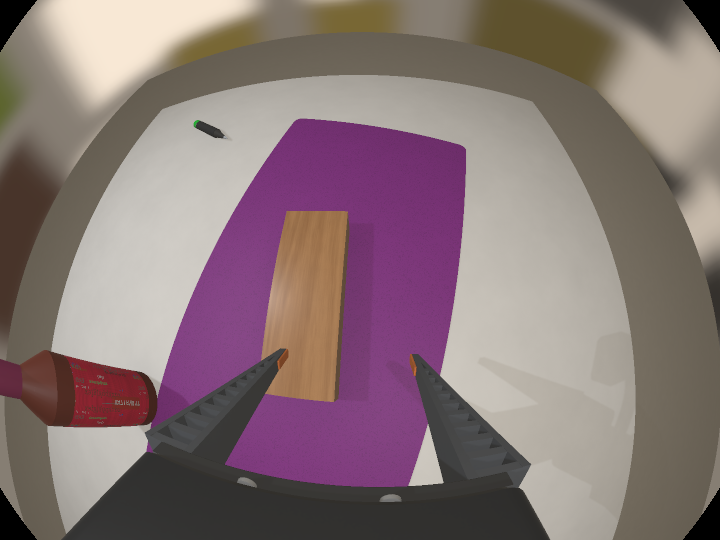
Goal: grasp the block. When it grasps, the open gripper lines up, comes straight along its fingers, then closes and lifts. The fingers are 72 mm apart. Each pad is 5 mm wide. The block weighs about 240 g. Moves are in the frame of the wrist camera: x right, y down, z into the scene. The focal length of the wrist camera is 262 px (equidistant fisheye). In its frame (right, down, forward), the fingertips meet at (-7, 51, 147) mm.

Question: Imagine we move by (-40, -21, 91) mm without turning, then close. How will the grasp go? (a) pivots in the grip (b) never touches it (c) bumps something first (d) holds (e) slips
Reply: d

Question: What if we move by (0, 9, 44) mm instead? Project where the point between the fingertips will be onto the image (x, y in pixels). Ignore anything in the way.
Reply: (350, 349)

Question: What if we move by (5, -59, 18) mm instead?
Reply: (357, 257)

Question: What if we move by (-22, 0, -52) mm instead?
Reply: (287, 395)

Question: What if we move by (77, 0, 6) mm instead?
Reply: (469, 349)

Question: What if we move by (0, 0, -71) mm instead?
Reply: (338, 423)

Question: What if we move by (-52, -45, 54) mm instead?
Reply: (285, 276)

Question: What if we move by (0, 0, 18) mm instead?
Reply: (349, 348)

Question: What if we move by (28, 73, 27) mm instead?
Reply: (387, 430)
